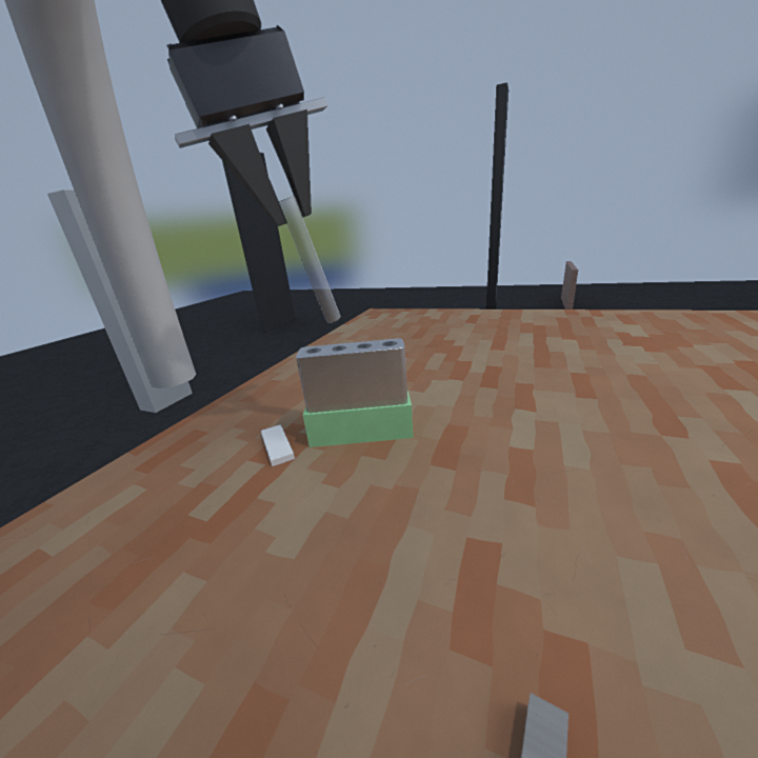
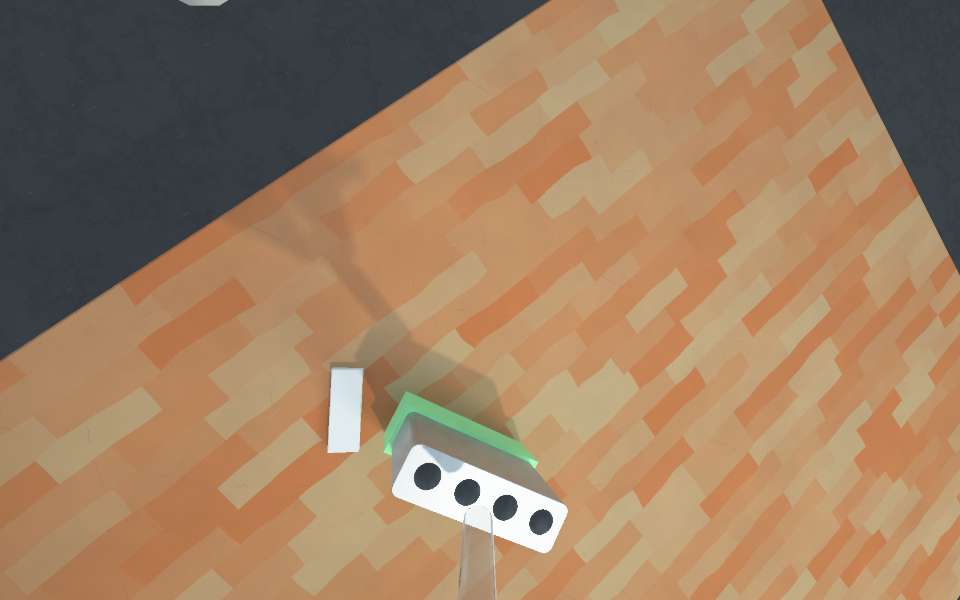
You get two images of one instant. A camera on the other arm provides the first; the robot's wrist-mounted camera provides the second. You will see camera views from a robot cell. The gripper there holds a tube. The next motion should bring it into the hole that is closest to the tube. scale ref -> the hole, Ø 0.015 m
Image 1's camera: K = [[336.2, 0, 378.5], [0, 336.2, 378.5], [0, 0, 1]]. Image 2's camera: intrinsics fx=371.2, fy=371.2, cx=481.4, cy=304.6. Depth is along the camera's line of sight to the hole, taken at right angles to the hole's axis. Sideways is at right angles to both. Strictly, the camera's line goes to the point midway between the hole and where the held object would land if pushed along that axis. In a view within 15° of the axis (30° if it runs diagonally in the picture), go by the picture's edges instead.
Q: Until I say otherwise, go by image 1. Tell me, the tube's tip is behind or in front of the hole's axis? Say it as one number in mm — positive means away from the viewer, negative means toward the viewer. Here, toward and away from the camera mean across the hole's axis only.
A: 1.3
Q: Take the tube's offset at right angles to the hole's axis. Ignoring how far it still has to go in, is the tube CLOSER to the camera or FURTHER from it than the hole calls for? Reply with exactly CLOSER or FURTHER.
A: FURTHER
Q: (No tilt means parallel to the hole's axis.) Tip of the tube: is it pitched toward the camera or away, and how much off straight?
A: Away, 4°
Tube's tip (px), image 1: x=333, y=319
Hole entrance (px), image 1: x=338, y=348
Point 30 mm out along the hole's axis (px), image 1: x=334, y=317
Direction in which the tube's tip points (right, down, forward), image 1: [0.29, 0.82, 0.48]
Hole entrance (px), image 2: x=467, y=492
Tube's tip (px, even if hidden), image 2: x=478, y=518
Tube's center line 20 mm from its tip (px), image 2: x=477, y=545
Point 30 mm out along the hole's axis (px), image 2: x=480, y=524
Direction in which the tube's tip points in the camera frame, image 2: [0.00, 0.00, 1.00]
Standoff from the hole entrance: 27.8 mm
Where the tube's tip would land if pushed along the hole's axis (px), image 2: x=466, y=489
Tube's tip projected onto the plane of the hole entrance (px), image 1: x=337, y=348
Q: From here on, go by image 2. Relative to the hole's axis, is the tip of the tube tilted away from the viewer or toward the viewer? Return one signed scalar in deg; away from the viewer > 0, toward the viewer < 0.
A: 6
